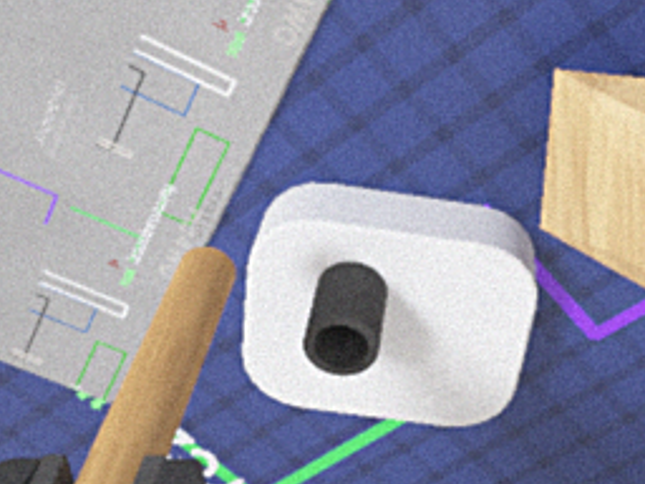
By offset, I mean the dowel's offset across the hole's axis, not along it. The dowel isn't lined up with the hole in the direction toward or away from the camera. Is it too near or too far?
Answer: Too near
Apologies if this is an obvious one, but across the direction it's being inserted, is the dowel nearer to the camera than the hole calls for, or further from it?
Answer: nearer
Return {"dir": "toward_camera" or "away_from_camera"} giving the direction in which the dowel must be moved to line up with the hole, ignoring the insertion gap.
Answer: {"dir": "away_from_camera"}
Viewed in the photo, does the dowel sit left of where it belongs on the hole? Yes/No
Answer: Yes
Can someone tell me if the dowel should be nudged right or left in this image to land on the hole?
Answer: It should be nudged right.
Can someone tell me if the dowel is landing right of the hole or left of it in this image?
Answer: It's landing left of it.
